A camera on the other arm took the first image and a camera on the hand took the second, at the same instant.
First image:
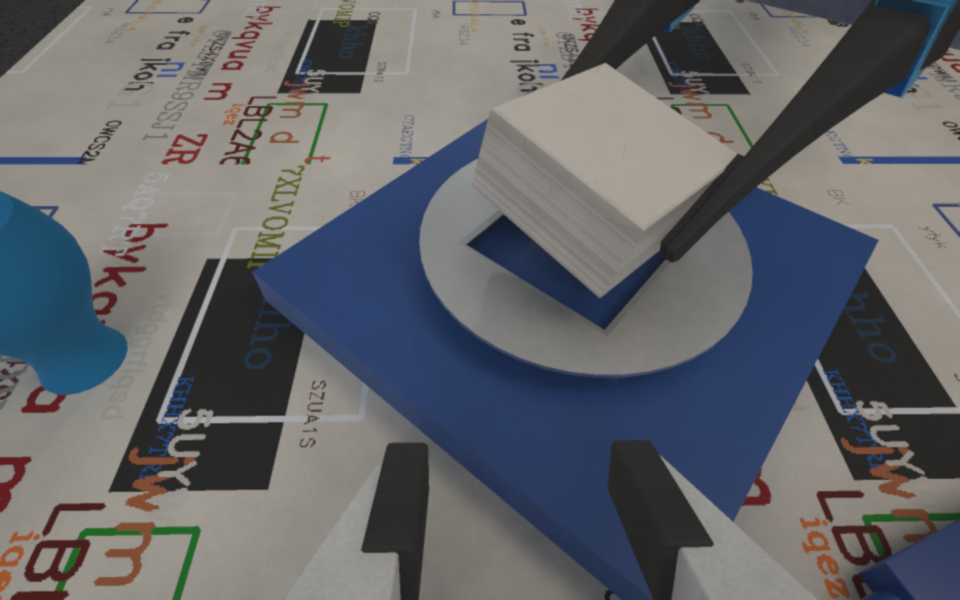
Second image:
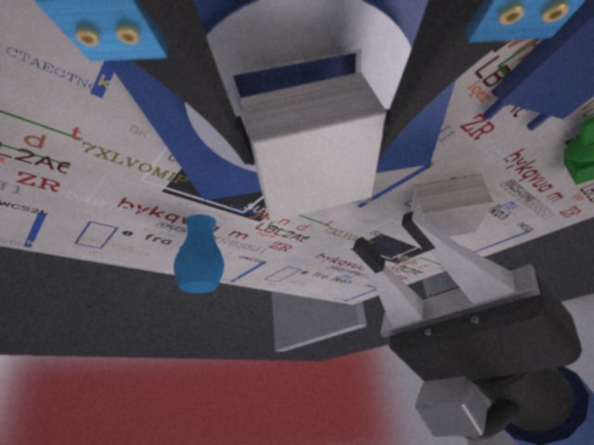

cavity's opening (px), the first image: (578, 237)
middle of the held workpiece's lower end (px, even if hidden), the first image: (585, 206)
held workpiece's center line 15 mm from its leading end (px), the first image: (603, 169)
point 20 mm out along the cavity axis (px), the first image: (589, 189)
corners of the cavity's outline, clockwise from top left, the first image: (465, 242), (558, 167), (688, 231), (605, 328)
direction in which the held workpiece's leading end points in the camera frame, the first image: [-0.20, 0.58, 0.79]
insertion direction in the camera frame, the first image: [-0.01, 0.63, 0.77]
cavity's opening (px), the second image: (301, 111)
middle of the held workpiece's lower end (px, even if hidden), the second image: (304, 132)
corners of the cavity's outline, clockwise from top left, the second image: (232, 76), (356, 53), (355, 139), (260, 154)
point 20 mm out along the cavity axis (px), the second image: (305, 143)
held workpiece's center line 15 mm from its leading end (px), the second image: (313, 153)
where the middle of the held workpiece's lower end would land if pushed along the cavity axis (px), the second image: (301, 111)
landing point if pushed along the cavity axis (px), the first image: (578, 237)

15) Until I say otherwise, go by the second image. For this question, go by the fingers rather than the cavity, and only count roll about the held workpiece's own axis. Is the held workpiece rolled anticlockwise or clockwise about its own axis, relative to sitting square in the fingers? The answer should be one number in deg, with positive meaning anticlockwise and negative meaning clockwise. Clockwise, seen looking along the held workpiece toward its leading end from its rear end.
1

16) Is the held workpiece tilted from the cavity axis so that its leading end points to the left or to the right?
left

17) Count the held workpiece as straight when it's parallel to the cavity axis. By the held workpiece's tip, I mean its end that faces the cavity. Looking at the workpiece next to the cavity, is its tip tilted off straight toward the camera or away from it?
Its tip is tilted off away from the camera.

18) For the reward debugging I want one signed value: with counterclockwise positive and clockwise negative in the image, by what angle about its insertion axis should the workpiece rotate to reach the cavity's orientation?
5°
